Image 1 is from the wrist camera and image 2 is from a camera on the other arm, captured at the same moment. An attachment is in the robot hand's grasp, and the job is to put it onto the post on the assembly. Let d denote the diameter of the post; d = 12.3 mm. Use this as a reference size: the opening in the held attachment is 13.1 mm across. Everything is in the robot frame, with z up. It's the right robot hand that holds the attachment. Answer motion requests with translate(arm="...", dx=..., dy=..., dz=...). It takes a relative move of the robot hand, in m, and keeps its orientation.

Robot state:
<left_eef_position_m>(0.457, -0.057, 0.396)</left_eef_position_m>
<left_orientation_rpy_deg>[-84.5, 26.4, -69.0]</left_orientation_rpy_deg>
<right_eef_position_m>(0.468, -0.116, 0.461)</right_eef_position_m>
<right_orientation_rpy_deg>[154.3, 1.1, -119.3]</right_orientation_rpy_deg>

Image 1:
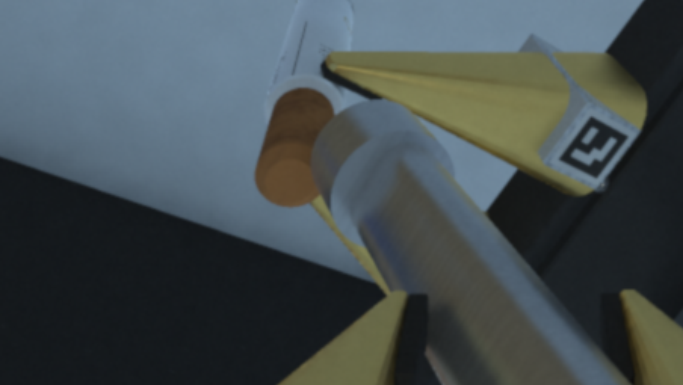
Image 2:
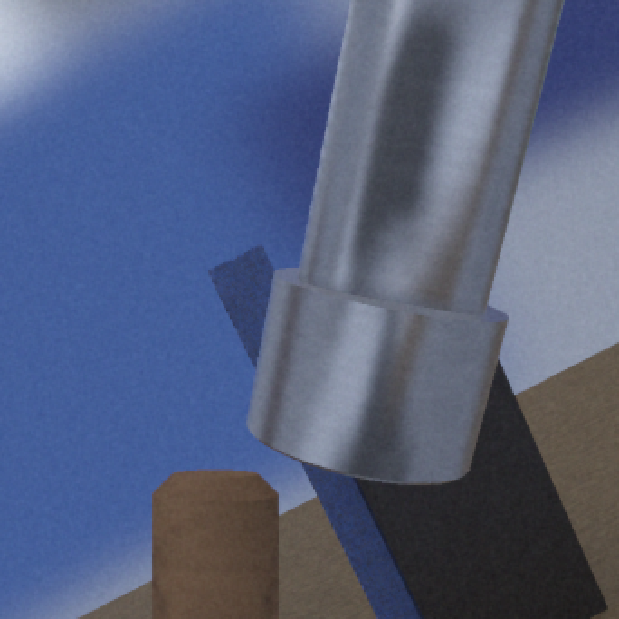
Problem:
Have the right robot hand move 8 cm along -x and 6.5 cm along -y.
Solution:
translate(arm="right", dx=-0.080, dy=-0.065, dz=0.000)
